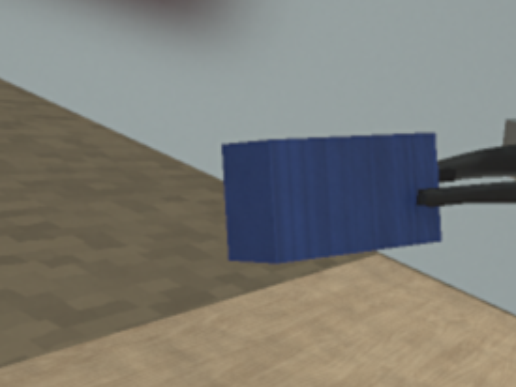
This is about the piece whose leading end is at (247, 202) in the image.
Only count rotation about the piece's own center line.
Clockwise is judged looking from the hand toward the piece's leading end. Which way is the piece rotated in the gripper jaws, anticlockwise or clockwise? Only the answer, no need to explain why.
Clockwise
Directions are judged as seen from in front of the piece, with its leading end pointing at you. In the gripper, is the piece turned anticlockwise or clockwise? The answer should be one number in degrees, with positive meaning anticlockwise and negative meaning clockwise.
13
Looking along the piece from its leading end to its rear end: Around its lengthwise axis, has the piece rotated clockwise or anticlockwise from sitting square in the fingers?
Anticlockwise
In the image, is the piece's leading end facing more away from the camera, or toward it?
Toward
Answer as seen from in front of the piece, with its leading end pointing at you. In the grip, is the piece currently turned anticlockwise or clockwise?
Anticlockwise
